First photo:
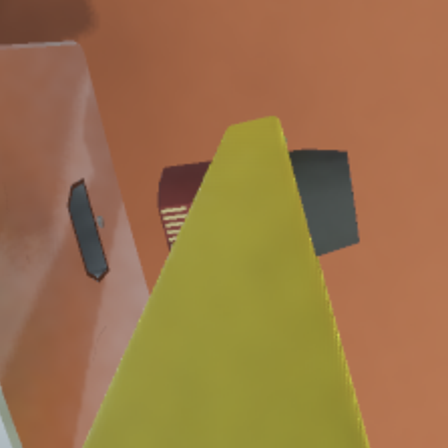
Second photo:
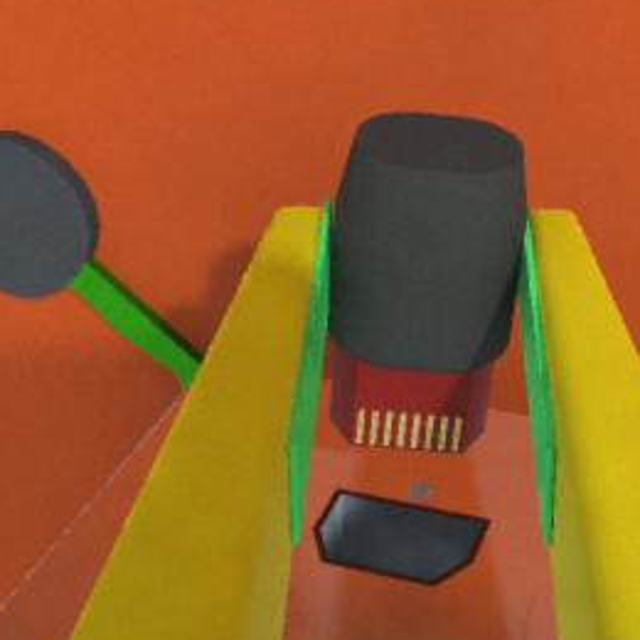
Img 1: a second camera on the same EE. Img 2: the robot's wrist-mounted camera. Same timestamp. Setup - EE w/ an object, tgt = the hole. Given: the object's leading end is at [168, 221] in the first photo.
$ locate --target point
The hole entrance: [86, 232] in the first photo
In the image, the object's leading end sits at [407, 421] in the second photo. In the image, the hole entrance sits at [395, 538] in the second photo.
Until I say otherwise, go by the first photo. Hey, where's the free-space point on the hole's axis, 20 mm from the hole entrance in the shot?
[211, 205]
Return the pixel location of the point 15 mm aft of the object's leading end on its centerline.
[267, 208]
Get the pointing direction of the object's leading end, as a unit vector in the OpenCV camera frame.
[-0.99, 0.14, 0.06]
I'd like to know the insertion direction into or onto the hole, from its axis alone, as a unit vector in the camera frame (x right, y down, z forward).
[-0.97, 0.23, 0.07]
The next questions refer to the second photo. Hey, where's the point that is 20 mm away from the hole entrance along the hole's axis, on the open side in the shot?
[396, 353]
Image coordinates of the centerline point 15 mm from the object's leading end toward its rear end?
[423, 276]
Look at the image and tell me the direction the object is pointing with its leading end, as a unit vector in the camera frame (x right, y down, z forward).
[-0.11, 0.91, 0.41]
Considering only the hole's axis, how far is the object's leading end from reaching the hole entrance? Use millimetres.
13.1 mm
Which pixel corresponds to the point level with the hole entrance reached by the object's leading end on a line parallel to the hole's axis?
[405, 539]
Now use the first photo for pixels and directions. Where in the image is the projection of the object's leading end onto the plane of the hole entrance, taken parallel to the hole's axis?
[88, 238]
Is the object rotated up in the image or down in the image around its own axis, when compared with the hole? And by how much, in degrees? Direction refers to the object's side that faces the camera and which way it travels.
17° down
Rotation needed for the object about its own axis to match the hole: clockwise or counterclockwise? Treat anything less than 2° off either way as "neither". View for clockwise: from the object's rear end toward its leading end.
Clockwise
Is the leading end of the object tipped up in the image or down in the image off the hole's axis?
Up
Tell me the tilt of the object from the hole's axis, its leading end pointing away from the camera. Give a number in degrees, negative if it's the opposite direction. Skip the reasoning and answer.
-1
